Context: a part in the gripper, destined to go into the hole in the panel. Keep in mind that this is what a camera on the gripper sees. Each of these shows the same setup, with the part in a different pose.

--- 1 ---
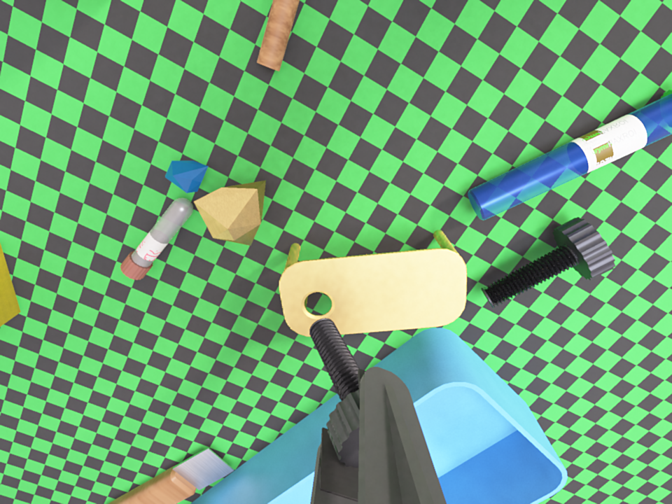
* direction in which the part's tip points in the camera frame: [-0.37, -0.51, 0.78]

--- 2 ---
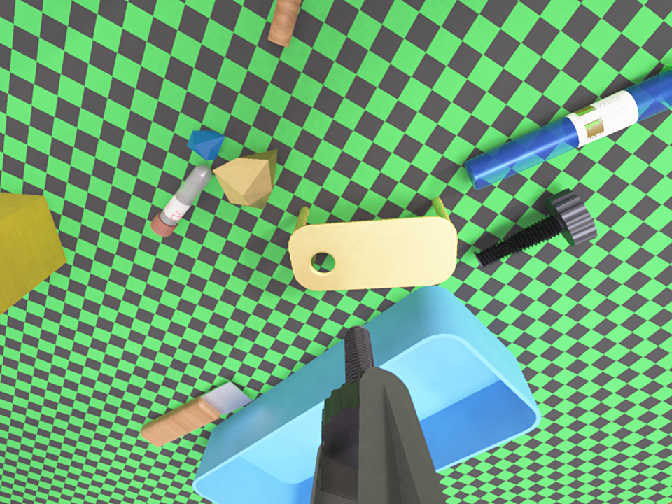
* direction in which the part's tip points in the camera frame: [0.00, -0.40, 0.92]

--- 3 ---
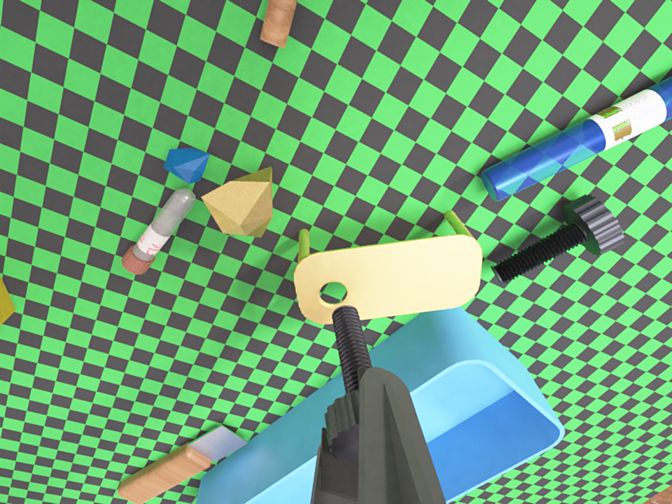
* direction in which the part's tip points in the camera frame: [-0.15, -0.63, 0.76]

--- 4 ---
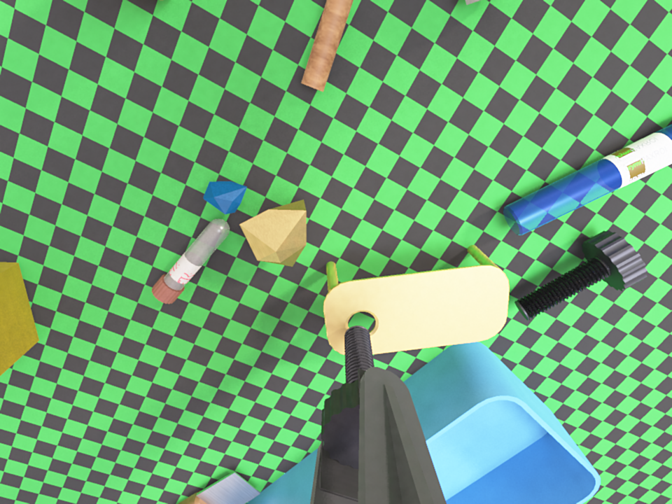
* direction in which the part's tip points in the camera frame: [0.00, -0.40, 0.92]

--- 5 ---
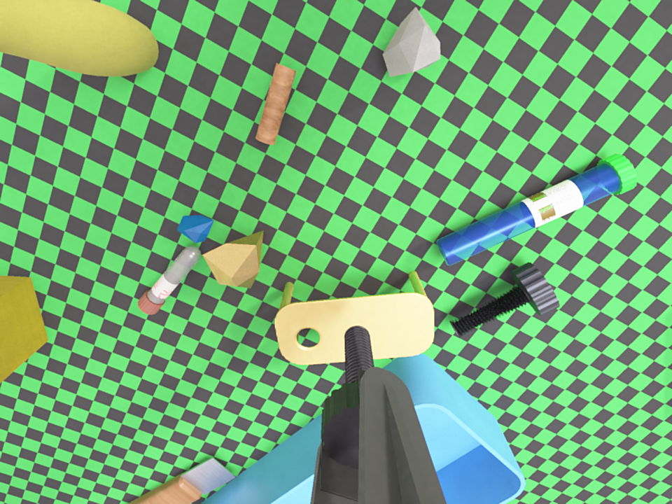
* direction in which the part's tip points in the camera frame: [0.00, -0.40, 0.92]
